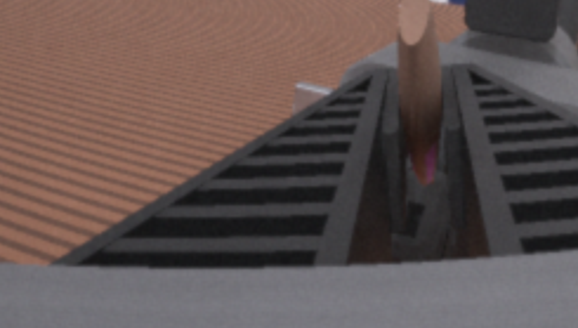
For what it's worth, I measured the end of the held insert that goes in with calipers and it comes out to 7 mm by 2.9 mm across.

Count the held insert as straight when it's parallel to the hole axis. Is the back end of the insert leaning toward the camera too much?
Yes
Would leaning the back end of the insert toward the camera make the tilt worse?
Yes
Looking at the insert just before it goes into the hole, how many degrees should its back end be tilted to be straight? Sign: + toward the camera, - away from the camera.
-6°
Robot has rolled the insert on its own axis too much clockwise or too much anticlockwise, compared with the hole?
anticlockwise
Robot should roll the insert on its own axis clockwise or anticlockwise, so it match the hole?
clockwise
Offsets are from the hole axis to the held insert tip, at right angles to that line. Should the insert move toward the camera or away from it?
toward
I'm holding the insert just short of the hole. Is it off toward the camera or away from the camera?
It's off away from the camera.
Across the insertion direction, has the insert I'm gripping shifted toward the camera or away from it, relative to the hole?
It has shifted away from the camera.
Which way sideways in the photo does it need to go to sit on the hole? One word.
left
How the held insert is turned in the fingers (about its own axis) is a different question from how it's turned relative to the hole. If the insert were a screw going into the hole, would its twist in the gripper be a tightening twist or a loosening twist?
It would be a tightening twist of 7 degrees.
